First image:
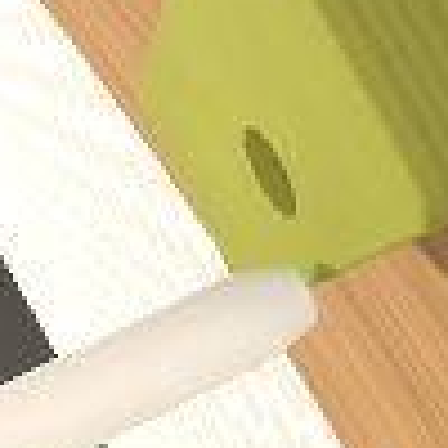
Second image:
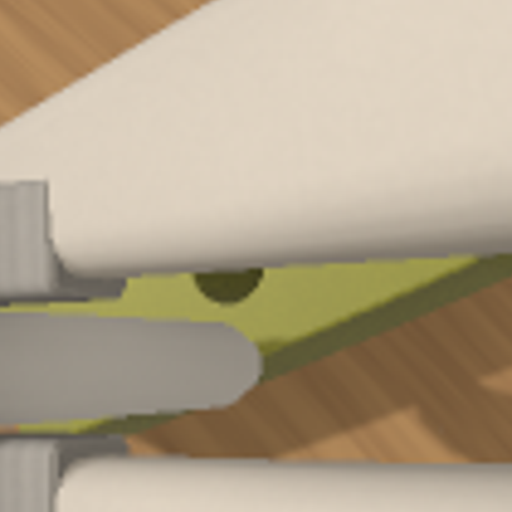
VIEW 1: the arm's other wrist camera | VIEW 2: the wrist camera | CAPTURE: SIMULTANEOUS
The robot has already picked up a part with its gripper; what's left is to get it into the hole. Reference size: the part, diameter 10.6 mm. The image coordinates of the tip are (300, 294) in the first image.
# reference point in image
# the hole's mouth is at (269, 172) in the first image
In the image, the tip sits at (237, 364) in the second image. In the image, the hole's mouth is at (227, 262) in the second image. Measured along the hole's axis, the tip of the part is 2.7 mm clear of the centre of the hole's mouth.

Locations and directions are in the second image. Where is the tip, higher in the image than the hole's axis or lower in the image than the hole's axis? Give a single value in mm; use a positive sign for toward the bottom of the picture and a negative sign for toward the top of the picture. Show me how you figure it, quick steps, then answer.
Tip at (237, 364), hole at (227, 262)
Gap along the axis ≈ 2.7 mm
Pushed straight in, it lands at (246, 363)
Its miss has a component of 100.8 px toward the bottom of the picture
Scale that way ≈ 7.62 px/mm
Offset = 100.8 / 7.62 = 13.2 mm
Final answer: 13.2
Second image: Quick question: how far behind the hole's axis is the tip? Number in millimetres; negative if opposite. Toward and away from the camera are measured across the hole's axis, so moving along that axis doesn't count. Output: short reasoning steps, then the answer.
The second image: tip at (237, 364), hole at (227, 262)
The first image: tip at (300, 294), hole at (269, 172)
Let g be the gap along the axis, d the offset away from the second image's camera, and s the offset downward in the second image
s ≈ 13.2 mm
In the second image it looks -2.9 mm out along the axis: 0.45 g + 0.89 d - 0.09 s = -2.9
In the first image it looks 2.9 mm out along the axis: 0.96 g + 0.28 d + 0.09 s = 2.9
Solving: g = 2.7 mm, d = -3.3 mm
Final answer: -3.3
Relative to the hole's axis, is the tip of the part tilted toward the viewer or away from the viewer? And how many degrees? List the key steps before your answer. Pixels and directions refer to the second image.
Tip at (237, 364)
30 mm back along its center line: (118, 366)
If it were straight, that would be at (114, 370)
The difference has a component of 3.0 px toward the viewer
At about 7.85 px/mm, that's 3.0 / 7.85 = 0.4 mm
Its tail end leans asin(0.4 / 30) = 1° that way, so its tip points away from the viewer
Final answer: away, 1°
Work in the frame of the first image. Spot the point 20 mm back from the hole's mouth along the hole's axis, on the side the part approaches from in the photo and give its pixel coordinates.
(112, 248)
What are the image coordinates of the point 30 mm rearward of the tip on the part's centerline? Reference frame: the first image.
(63, 409)
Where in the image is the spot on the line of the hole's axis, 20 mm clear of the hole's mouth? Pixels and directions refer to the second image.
(151, 253)
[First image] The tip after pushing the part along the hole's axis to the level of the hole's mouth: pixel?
(320, 284)
